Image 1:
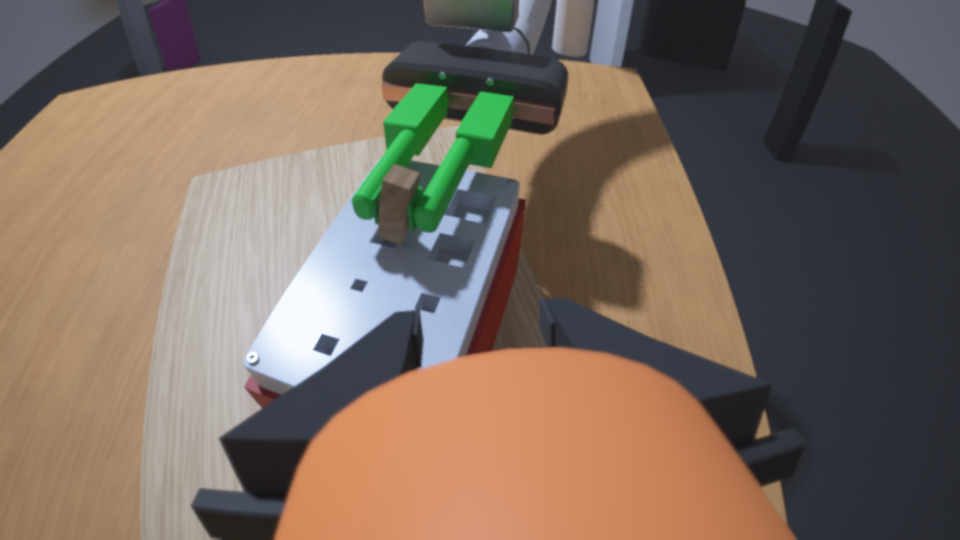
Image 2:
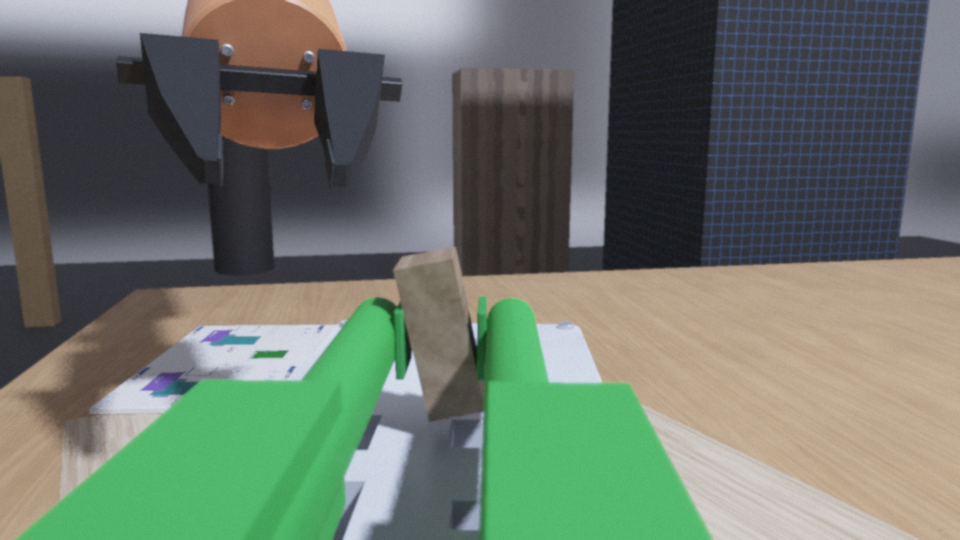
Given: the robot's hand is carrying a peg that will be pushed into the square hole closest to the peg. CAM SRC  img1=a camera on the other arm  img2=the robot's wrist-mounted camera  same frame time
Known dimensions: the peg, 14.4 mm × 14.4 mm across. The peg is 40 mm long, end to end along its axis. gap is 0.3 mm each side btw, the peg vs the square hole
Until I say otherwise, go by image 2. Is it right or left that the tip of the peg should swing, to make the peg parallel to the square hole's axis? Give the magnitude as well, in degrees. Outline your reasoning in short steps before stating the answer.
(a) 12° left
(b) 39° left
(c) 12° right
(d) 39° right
Tip at [458, 405]
30 mm back along its center line: [433, 295]
If it were straight, that would be at [458, 292]
The difference has a component of 24.0 px left
At about 4.0 px/mm, that's 24.0 / 4.0 = 6.0 mm
Its top leans asin(6.0 / 30) = 12° that way, so its tip points right
So: a

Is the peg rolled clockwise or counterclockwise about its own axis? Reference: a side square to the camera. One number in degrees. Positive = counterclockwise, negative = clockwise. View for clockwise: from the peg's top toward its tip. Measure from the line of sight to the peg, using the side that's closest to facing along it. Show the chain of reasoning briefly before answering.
Across its tip, its midline runs from [431, 410] to [485, 400]
Square to the camera, that would run from [431, 411] to [485, 398]
So it's rolled about 8° clockwise
So: -8

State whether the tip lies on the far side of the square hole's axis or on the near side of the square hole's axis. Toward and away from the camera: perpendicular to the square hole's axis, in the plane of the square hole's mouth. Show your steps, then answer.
Image 2: tip at [458, 405], square hole at [481, 433]
Image 1: tip at [394, 232], square hole at [387, 235]
Let g be the gap along the axis, d the offset away from image 2's camera, and s the offset to the right in image 2
s ≈ -5.7 mm
In image 2 it looks 6.9 mm out along the axis: 0.9 g + 0.43 d + 0.01 s = 6.9
In image 1 it looks 1.1 mm out along the axis: 0.72 g - 0.61 d + 0.32 s = 1.1
Solving: g = 6.4 mm, d = 2.8 mm
So: far side

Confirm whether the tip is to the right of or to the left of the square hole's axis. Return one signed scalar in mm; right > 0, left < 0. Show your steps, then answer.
Tip at [458, 405], square hole at [481, 433]
Gap along the axis ≈ 6.4 mm
Pushed straight in, it lands at [458, 428]
Its miss has a component of 22.1 px left
Scale that way ≈ 3.86 px/mm
Offset = 22.1 / 3.86 = 5.7 mm
So: -5.7

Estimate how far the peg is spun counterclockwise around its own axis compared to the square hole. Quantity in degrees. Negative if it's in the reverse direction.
0

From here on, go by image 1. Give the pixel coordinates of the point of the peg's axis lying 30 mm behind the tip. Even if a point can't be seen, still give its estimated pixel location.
[399, 191]

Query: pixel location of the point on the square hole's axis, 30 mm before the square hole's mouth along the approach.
[381, 194]

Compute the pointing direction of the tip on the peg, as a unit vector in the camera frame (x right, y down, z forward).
[-0.22, 0.61, 0.76]

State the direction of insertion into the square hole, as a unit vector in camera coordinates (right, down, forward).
[-0.03, 0.66, 0.75]

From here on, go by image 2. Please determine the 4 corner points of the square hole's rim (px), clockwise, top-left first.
[453, 420], [509, 421], [510, 446], [449, 446]

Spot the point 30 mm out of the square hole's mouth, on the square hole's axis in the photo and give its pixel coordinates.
[481, 320]

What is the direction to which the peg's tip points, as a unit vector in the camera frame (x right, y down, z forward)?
[0.20, 0.96, 0.21]

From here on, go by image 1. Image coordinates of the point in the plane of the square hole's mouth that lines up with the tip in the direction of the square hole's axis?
[395, 240]

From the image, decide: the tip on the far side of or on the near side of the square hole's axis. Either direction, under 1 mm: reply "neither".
near side

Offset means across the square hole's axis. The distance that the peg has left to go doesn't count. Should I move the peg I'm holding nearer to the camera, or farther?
I should move it farther.
